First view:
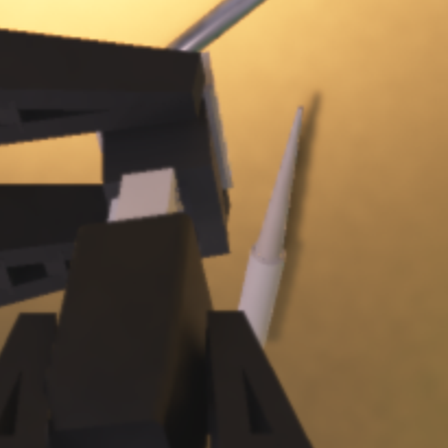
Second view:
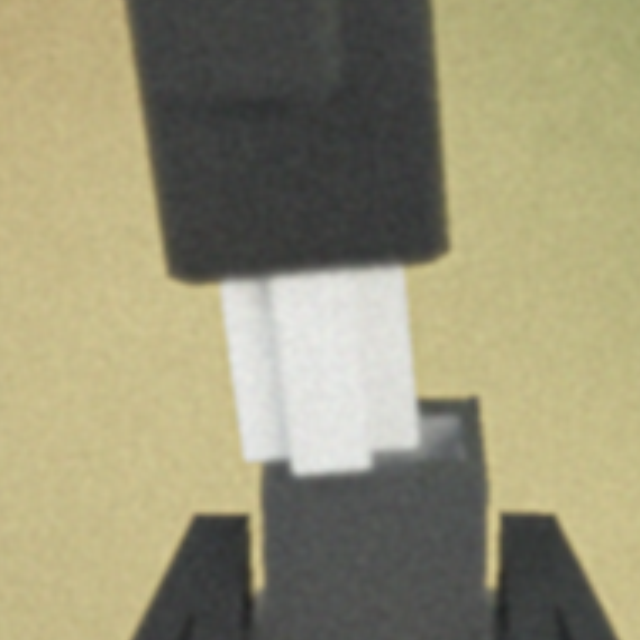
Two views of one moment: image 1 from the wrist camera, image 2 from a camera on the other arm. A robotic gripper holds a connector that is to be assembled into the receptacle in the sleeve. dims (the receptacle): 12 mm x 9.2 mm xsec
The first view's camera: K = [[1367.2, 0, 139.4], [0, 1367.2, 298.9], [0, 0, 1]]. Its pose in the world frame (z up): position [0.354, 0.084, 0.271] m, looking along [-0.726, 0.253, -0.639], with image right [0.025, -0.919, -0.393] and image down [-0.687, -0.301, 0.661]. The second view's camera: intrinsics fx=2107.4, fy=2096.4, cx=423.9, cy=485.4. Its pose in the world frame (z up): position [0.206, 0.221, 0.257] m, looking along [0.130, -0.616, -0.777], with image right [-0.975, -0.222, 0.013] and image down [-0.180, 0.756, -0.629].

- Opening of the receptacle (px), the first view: (167, 219)
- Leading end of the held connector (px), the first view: (157, 207)
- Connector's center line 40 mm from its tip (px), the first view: (129, 411)
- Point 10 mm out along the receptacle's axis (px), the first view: (171, 267)
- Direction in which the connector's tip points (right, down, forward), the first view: [0.09, -0.60, 0.79]
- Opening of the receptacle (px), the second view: (374, 438)
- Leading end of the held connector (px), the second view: (331, 431)
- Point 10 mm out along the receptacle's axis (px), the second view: (374, 302)
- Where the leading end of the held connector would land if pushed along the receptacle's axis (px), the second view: (331, 443)
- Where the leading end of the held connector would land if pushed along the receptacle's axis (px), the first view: (157, 203)

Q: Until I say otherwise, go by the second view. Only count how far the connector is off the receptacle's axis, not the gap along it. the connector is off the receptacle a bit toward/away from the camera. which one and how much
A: toward, 0.8 mm

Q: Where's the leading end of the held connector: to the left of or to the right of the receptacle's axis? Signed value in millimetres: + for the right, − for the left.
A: -2.9

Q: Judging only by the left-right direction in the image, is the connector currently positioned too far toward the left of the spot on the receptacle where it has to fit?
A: Yes

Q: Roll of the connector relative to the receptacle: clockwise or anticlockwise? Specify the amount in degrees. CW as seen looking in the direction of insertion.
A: Anticlockwise, 1°

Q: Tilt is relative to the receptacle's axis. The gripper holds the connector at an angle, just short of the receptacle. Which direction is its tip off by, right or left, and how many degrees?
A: Right, 5 degrees

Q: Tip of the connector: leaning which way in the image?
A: Right

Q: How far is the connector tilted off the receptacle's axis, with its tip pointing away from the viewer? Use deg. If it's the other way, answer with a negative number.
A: +6

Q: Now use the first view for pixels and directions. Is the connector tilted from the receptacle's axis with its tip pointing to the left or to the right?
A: Right

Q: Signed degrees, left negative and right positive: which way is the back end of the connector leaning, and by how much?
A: -6°
